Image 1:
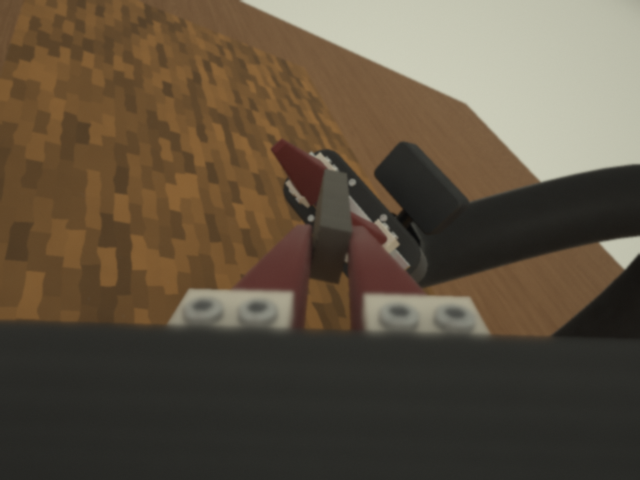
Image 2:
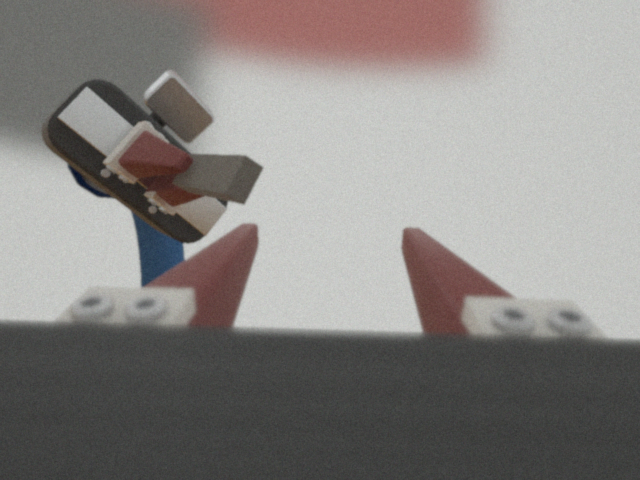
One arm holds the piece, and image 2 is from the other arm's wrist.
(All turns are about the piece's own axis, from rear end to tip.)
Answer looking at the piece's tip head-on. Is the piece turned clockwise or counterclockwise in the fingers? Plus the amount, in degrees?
11° counterclockwise
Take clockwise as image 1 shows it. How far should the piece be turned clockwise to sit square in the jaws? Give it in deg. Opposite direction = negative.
-11
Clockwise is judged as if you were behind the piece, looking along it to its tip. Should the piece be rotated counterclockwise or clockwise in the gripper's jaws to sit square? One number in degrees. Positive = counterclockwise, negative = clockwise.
11
